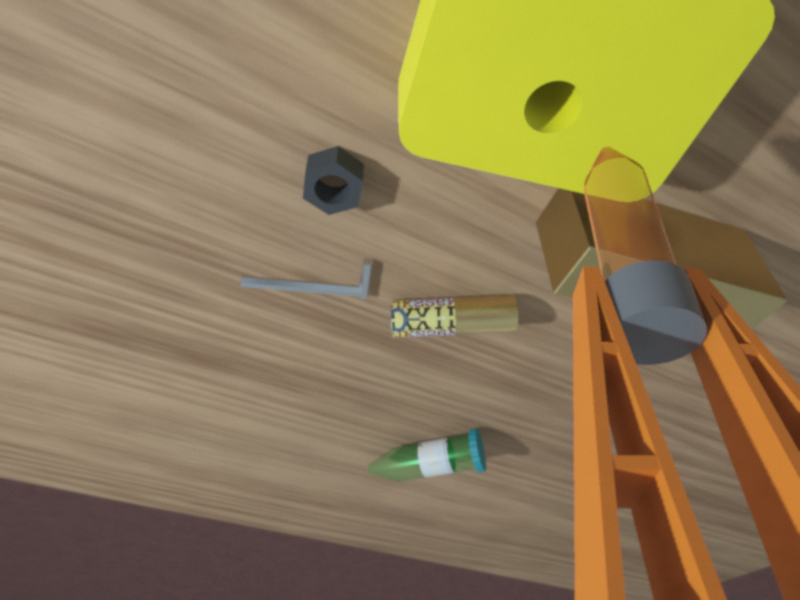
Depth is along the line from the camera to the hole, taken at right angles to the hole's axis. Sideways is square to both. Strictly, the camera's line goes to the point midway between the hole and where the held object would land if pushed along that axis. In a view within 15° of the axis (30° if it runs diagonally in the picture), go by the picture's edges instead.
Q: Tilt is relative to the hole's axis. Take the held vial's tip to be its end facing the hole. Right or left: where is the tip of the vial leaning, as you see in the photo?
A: right

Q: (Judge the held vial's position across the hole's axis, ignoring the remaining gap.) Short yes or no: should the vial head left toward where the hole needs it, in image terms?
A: Yes

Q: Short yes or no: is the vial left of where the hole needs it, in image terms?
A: No

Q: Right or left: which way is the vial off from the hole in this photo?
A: It's off to the right.
